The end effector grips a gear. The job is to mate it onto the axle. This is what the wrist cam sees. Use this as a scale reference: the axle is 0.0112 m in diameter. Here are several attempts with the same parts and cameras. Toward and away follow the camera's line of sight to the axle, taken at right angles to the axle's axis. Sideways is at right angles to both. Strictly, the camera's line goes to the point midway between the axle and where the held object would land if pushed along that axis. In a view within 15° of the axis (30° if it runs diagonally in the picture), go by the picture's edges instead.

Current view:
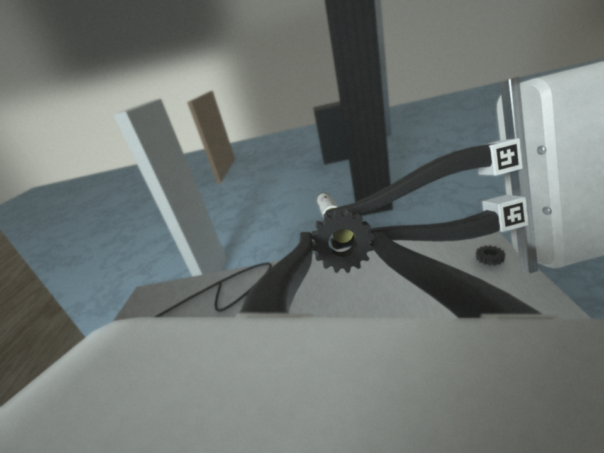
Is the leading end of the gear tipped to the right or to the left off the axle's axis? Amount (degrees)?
0 degrees
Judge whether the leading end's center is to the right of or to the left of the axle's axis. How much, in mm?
2.5 mm left
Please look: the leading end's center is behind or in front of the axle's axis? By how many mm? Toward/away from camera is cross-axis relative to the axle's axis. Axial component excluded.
1.5 mm behind
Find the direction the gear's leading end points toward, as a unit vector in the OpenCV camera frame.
[0.00, -0.21, 0.98]
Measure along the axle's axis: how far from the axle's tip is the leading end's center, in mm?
2.8 mm

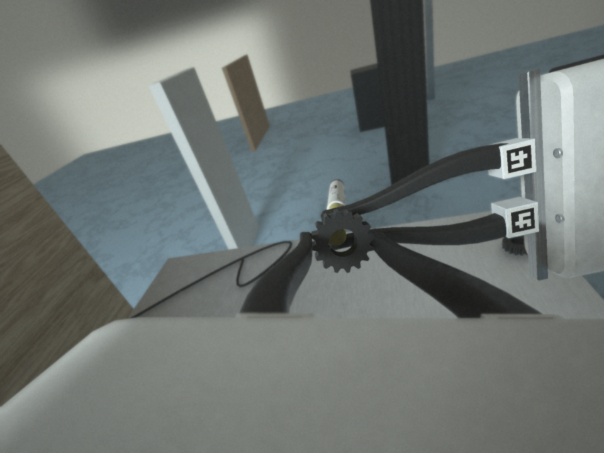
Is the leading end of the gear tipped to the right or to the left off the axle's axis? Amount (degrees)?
7 degrees left
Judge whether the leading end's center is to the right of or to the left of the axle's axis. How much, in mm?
2.6 mm right
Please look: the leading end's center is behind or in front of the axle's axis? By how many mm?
0.4 mm behind
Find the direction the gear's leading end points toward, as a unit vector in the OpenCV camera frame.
[0.00, -0.20, 0.98]
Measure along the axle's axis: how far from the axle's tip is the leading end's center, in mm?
2.6 mm

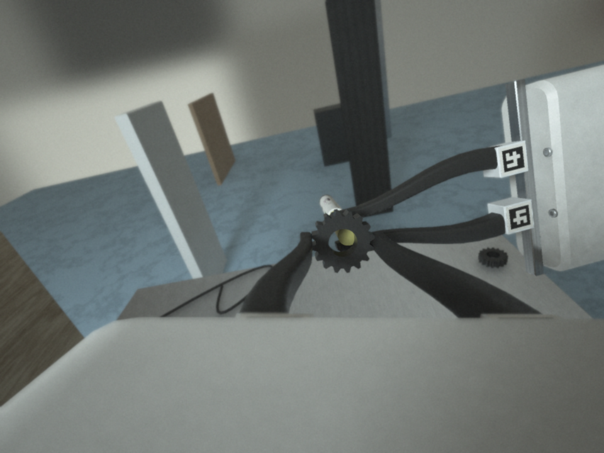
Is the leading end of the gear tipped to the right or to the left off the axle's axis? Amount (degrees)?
0 degrees
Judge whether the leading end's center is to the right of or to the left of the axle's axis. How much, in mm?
4.2 mm left
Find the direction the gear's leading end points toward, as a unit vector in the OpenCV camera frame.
[0.00, -0.20, 0.98]
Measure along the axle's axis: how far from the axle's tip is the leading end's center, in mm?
1.4 mm

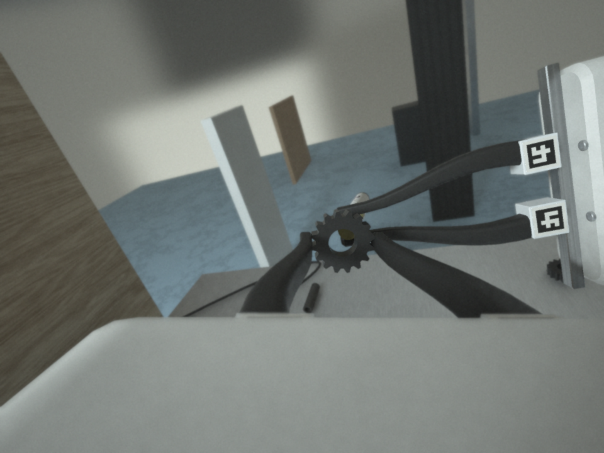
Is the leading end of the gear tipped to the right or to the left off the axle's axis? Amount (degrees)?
14 degrees left
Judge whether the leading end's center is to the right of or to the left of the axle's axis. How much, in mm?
3.1 mm left
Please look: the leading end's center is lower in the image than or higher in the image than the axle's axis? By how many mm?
3.8 mm lower
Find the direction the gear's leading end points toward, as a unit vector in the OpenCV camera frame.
[0.00, -0.20, 0.98]
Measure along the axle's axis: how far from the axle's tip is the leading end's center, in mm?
Hard to tell from nearly end-on: about 0 to 13 mm. A look from the side would settle it.

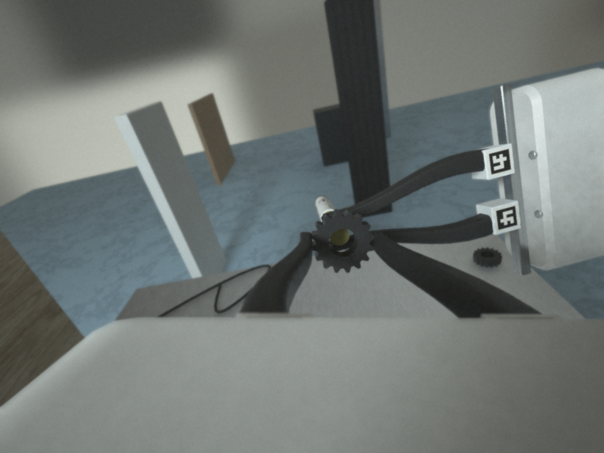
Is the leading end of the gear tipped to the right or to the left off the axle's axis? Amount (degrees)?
0 degrees
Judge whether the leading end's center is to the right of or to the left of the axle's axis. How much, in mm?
0.0 mm
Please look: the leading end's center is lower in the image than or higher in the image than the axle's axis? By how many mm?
0.0 mm
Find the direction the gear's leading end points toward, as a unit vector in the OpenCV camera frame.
[0.00, -0.20, 0.98]
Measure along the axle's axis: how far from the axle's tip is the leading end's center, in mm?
Hard to tell from nearly end-on: about 0 to 14 mm. A look from the side would settle it.

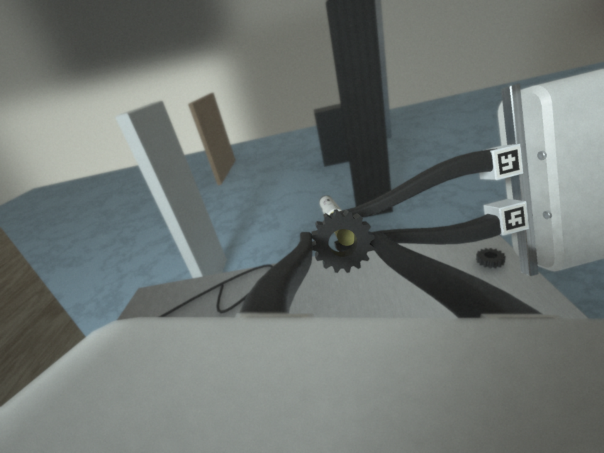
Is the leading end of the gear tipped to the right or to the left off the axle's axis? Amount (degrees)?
0 degrees
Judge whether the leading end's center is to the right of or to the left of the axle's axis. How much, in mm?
3.7 mm left
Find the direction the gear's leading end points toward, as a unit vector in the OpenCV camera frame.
[0.00, -0.20, 0.98]
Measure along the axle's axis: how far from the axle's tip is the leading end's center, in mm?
5.6 mm

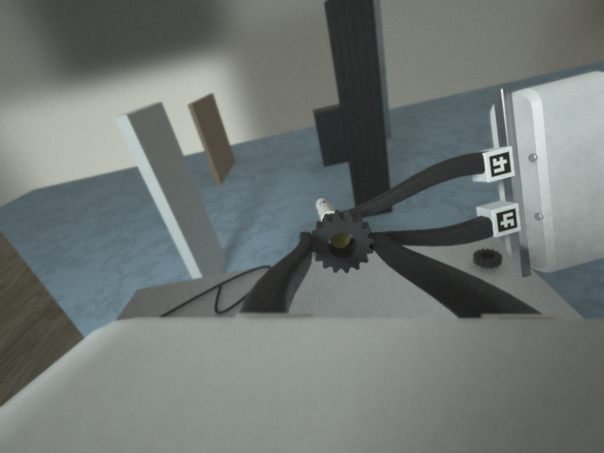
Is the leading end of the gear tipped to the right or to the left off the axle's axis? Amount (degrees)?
8 degrees right
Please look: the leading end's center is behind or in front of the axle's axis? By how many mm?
1.6 mm in front
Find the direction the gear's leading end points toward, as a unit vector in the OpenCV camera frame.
[0.07, -0.36, 0.93]
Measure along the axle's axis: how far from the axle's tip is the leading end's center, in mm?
6.8 mm

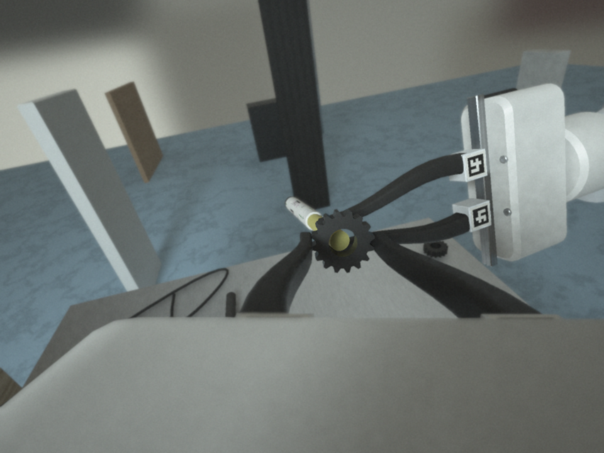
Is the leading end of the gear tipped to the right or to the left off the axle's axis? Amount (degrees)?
12 degrees right
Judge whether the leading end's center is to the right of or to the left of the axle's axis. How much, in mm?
1.1 mm left
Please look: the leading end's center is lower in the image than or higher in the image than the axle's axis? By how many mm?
2.6 mm higher
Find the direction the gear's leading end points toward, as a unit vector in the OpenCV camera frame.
[0.00, -0.20, 0.98]
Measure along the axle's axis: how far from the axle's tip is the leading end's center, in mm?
4.4 mm
